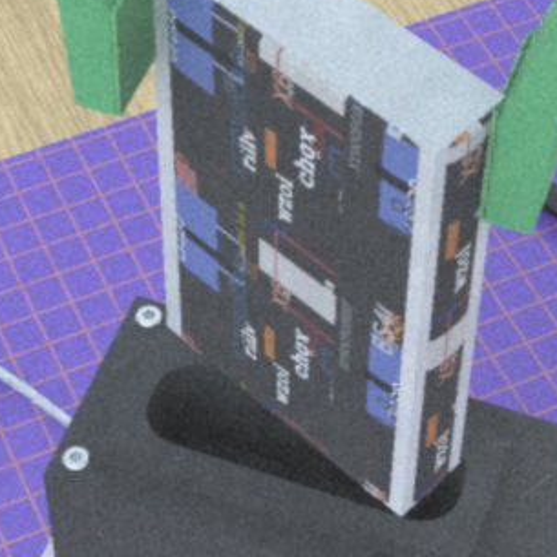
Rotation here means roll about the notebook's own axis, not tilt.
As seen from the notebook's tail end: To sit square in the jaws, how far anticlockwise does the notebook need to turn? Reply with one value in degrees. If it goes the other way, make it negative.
24

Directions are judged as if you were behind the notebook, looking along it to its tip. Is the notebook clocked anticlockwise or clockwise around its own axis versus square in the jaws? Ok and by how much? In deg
24° clockwise

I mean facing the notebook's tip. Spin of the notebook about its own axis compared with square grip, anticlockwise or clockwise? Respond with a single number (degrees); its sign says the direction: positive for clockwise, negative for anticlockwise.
-24

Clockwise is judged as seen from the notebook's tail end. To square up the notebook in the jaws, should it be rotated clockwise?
No
